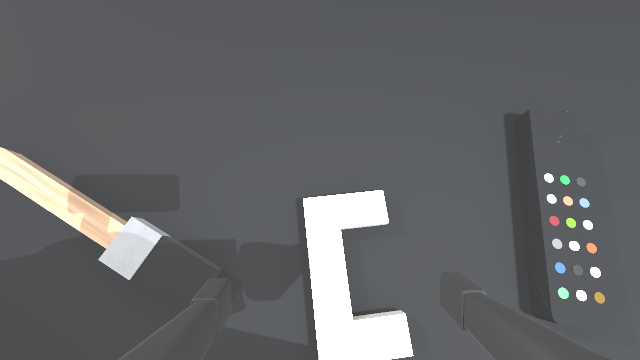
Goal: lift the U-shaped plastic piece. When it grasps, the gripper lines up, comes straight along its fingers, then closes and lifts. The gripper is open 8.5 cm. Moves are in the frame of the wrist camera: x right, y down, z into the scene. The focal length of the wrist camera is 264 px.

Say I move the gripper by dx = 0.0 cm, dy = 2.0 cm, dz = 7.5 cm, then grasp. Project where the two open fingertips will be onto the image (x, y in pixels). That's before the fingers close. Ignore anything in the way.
[267, 277] and [390, 273]

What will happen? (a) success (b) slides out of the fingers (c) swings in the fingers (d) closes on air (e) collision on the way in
a

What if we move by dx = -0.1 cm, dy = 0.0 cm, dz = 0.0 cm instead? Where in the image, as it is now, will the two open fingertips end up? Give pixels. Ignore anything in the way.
[228, 295] and [436, 289]
